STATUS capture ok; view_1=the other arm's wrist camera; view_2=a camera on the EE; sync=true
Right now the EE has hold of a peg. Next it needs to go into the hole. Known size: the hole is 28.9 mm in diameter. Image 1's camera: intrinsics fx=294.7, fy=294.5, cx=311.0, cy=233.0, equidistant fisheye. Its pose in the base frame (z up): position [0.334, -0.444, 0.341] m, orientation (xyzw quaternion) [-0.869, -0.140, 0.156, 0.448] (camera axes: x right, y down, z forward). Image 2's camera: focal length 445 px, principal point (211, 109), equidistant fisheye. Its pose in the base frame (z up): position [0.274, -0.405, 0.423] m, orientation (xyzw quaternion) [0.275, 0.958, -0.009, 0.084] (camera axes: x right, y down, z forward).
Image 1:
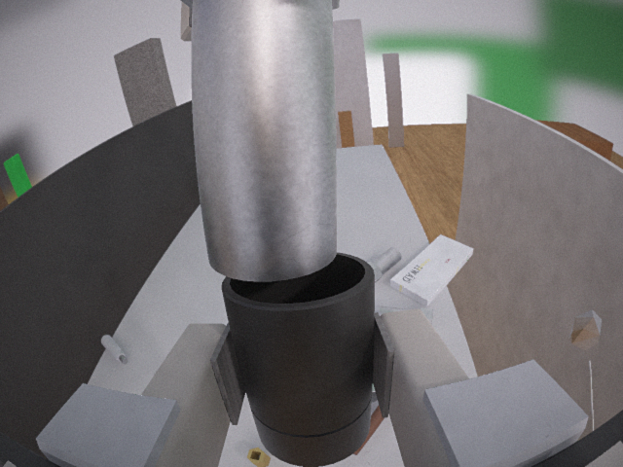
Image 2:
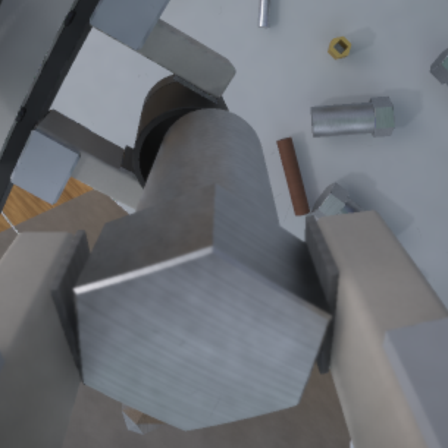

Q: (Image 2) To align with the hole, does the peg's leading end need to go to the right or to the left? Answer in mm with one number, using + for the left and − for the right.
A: 6.2
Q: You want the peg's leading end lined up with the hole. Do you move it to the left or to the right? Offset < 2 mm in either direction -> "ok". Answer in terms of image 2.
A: Left
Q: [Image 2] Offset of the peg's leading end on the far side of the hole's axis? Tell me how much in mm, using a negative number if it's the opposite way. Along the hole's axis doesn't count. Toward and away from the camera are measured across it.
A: -1.7
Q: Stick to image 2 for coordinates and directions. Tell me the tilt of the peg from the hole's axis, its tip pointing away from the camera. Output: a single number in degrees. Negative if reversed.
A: 2
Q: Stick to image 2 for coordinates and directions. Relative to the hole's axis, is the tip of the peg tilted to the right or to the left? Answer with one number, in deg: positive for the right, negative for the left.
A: 7
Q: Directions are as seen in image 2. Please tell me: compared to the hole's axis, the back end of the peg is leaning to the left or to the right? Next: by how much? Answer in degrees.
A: Left, 7 deg
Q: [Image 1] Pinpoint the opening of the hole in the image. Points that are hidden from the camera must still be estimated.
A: (297, 272)
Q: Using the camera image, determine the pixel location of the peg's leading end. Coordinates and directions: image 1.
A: (272, 250)
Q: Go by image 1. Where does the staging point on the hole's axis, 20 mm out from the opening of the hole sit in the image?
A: (288, 178)
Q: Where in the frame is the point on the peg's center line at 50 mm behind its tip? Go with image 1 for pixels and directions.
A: (262, 20)
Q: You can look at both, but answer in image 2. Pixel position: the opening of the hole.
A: (189, 161)
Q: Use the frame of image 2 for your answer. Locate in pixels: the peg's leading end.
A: (211, 158)
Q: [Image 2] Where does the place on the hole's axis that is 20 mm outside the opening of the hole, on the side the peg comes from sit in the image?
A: (193, 192)
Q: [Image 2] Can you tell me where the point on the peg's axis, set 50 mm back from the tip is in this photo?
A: (203, 262)
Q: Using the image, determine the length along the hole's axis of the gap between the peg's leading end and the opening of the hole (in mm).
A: 4.2 mm
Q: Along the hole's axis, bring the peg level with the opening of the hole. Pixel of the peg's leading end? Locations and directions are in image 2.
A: (210, 152)
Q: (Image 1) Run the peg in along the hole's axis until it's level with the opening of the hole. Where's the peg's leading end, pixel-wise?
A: (274, 268)
